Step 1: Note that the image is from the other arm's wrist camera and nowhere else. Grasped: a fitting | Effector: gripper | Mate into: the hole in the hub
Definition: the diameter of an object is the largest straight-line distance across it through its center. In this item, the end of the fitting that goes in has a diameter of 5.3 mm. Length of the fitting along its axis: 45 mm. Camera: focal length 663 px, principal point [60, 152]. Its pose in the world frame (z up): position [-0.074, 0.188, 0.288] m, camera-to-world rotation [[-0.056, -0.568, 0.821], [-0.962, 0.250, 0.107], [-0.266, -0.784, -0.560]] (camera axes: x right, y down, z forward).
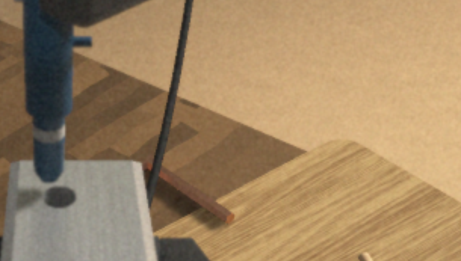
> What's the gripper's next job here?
Move the fitting 2 mm right and 2 mm toward the camera. Then guide it straight in.

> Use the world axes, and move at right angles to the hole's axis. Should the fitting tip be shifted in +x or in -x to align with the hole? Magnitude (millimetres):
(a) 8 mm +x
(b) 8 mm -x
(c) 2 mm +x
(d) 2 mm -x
d

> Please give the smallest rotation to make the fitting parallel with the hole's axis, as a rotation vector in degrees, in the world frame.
[0, 1, 0]

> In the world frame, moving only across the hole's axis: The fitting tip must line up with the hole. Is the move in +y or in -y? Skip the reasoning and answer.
-y

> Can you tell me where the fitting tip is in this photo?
[48, 177]

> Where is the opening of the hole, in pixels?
[59, 196]

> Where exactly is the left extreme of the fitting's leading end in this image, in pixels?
[39, 177]

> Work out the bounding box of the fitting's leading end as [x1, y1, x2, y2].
[39, 171, 58, 183]

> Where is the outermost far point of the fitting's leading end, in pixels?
[48, 171]

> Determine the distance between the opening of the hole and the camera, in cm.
11.7 cm

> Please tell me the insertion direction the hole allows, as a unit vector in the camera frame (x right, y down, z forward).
[0.00, 0.80, 0.59]

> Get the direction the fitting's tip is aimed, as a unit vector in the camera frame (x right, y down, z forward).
[-0.01, 0.80, 0.60]

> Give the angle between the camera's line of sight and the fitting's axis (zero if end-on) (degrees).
51°

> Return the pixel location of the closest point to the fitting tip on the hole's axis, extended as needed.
[59, 185]

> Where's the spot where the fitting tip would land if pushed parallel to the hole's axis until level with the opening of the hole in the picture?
[49, 188]
